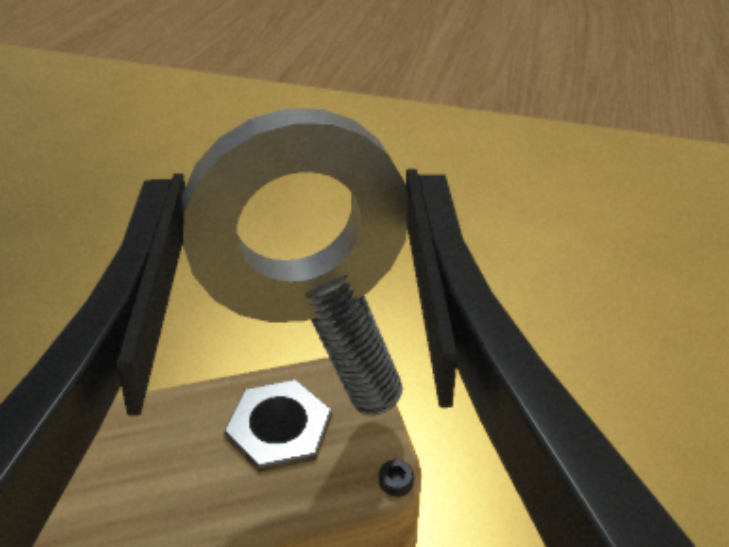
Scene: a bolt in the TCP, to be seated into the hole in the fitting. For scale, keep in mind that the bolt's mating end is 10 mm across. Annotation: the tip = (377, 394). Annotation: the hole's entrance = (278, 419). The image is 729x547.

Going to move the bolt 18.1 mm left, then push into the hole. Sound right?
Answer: No. Swing the bolt's rear end 19° right, pivoting on its tip. Then make that move, and guide it straight in.
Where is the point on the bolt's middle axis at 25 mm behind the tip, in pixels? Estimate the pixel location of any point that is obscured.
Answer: (331, 294)
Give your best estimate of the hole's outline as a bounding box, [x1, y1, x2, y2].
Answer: [248, 396, 307, 444]
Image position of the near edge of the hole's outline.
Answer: (277, 444)
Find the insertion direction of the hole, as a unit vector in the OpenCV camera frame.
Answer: [0.01, 0.87, 0.49]
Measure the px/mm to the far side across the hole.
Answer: 4.5
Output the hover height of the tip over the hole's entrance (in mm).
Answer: 5.7 mm
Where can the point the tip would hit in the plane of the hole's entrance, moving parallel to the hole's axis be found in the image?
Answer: (377, 415)
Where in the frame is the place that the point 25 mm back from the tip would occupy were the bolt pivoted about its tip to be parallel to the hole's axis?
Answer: (380, 287)
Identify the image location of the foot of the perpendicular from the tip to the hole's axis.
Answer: (276, 397)
